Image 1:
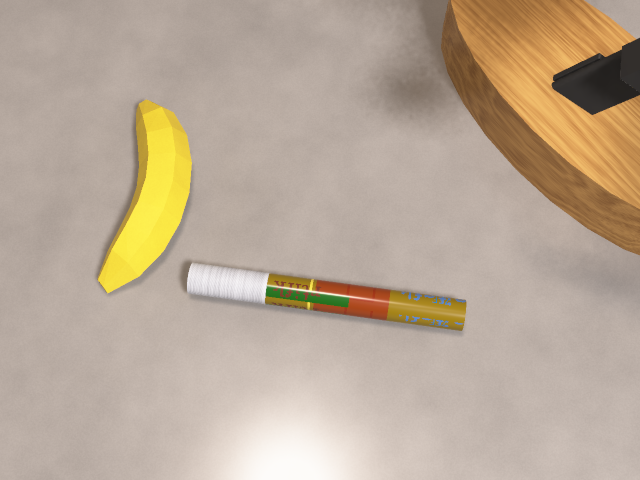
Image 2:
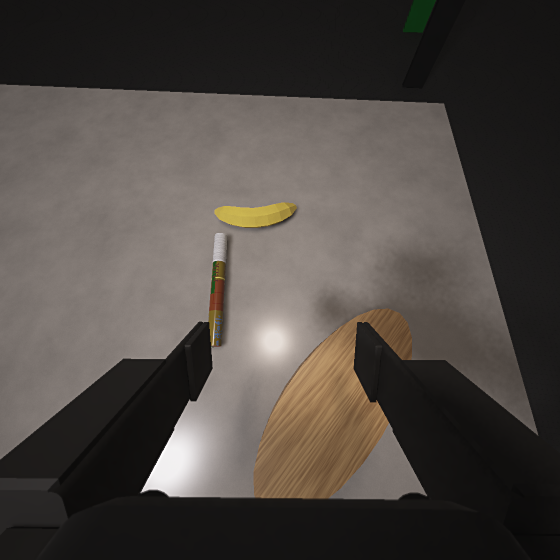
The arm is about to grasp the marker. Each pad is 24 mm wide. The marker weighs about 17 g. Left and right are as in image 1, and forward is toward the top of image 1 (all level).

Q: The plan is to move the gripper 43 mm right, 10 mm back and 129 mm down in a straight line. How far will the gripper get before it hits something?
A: About 112 mm
